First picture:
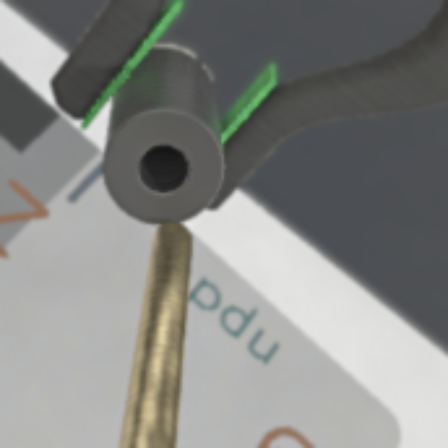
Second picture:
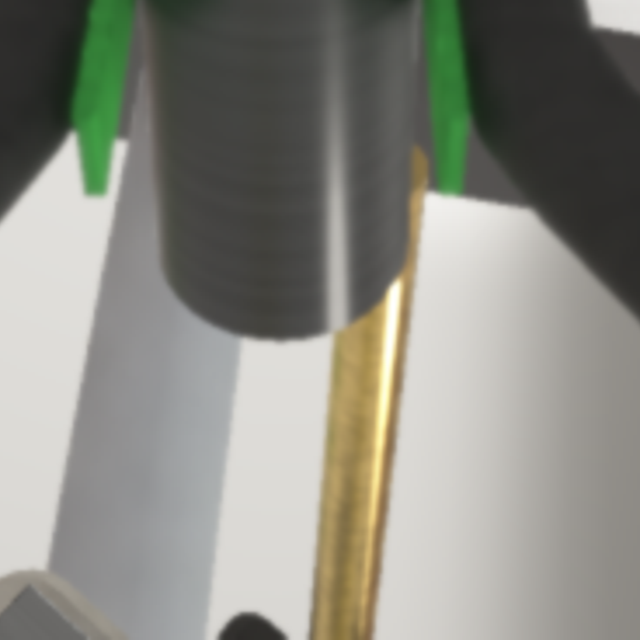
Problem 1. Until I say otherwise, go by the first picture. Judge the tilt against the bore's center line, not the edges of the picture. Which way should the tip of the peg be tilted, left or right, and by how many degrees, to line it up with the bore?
Left, 3 degrees
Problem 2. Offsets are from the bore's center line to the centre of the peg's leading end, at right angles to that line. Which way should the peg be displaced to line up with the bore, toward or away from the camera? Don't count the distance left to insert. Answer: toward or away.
toward
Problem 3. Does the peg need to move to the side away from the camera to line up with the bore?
No
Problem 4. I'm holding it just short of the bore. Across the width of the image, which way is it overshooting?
To the right.
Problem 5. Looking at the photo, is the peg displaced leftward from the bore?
No
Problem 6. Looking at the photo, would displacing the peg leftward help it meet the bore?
Yes
